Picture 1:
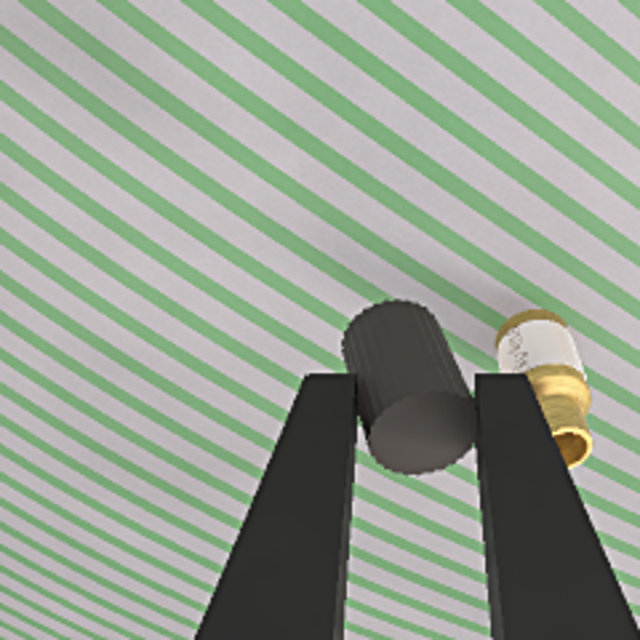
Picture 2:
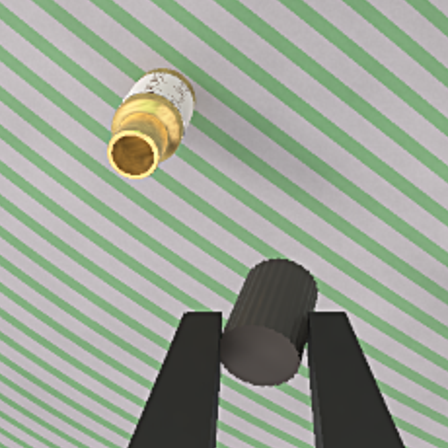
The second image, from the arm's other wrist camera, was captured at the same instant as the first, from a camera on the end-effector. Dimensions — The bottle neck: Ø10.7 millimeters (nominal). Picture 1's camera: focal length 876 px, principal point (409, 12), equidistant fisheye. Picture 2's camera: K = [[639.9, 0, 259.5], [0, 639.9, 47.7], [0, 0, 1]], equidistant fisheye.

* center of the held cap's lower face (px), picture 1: (391, 340)
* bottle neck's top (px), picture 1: (563, 450)
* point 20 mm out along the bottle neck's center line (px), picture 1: (586, 532)
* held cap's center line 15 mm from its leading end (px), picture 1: (413, 402)
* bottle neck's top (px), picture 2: (132, 155)
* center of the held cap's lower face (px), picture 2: (281, 288)
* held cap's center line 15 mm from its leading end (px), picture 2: (266, 333)
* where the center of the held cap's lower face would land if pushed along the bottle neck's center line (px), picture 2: (281, 280)
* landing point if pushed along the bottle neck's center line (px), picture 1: (390, 329)

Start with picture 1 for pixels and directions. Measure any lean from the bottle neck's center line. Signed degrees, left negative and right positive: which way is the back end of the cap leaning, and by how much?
+9.9°

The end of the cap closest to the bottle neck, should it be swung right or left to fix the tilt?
It should be swung right.

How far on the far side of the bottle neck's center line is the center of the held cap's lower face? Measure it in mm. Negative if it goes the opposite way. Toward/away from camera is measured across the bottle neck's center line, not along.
-33.4

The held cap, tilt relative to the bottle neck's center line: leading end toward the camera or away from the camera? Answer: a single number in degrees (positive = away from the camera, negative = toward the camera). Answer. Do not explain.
-1.9

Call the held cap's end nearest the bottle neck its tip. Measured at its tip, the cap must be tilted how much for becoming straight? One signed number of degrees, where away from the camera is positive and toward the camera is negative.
+1.9°
